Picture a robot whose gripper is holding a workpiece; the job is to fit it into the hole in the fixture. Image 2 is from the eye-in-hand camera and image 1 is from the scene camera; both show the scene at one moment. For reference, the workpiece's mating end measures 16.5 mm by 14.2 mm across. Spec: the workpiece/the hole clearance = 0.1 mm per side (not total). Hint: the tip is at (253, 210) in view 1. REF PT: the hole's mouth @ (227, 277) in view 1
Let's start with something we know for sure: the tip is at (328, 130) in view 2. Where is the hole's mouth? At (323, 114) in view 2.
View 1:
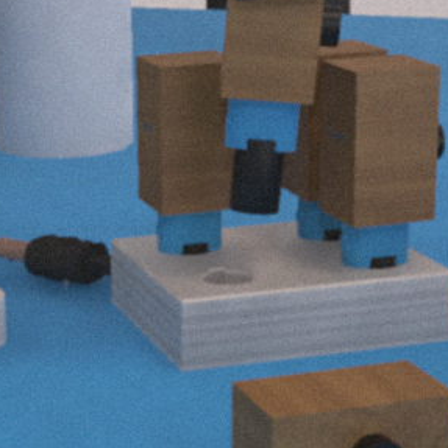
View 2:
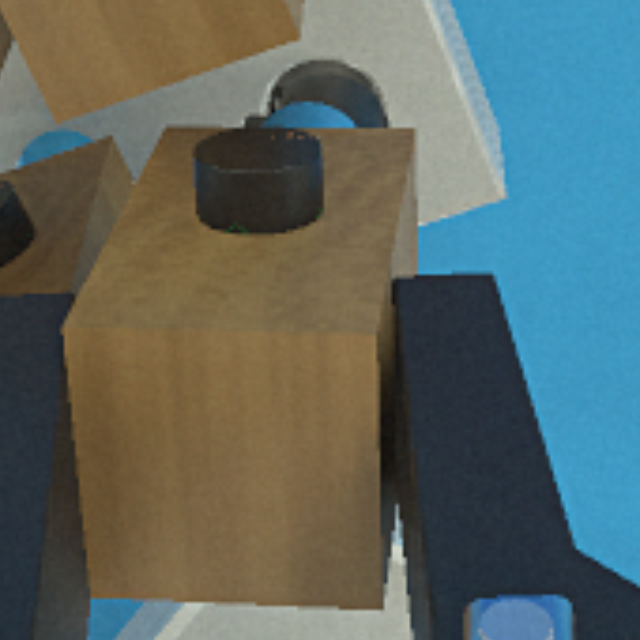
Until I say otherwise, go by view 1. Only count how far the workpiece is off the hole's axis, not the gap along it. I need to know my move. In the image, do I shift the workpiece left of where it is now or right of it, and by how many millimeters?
Left of it, 7.6 mm

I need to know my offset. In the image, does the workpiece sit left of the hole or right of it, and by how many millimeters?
Right of it, 7.6 mm

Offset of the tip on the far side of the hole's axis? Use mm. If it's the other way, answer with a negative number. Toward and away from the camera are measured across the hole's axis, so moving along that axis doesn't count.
-1.3

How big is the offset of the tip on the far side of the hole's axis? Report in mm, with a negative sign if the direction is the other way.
-1.3
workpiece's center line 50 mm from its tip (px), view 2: (270, 321)
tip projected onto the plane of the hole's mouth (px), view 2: (332, 58)

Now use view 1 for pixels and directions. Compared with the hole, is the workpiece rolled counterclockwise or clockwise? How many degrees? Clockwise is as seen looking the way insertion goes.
clockwise, 19°
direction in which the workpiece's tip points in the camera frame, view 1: [-0.06, 0.97, 0.24]
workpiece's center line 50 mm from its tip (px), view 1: (271, 34)

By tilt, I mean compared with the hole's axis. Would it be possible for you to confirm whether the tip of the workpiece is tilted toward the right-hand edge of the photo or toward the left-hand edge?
It is tilted toward the left-hand edge.

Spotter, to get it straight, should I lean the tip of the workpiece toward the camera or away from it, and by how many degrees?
Away from the camera, 5°

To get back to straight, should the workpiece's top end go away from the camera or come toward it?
Toward
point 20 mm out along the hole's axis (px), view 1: (227, 210)
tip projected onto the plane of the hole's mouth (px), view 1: (253, 278)

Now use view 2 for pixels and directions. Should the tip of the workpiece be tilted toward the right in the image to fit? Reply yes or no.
no

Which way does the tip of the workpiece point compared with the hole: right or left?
Right
